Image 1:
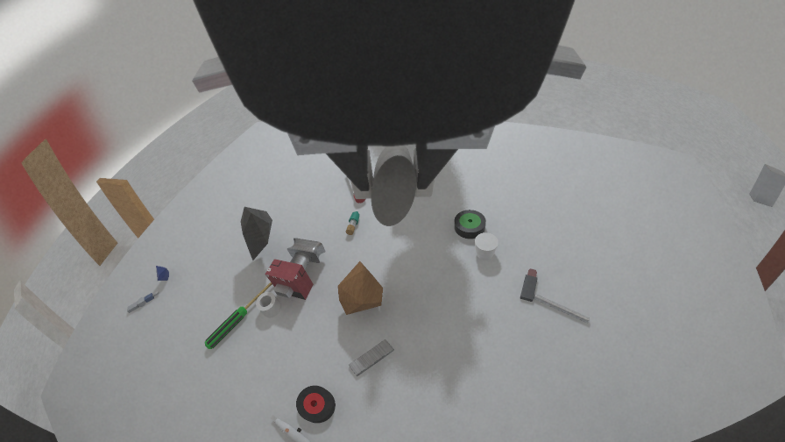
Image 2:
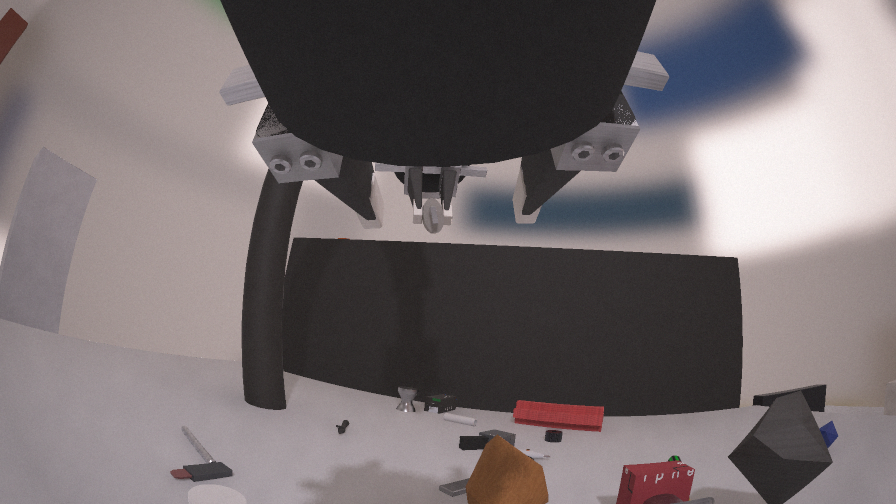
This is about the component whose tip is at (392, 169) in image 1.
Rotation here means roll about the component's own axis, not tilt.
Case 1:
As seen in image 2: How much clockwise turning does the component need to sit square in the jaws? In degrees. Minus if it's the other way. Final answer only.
12
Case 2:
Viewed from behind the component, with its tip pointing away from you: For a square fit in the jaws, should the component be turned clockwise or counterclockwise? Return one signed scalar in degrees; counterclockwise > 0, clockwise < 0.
12
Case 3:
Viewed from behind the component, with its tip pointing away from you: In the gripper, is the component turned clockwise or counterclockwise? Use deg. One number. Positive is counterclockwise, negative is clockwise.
-12
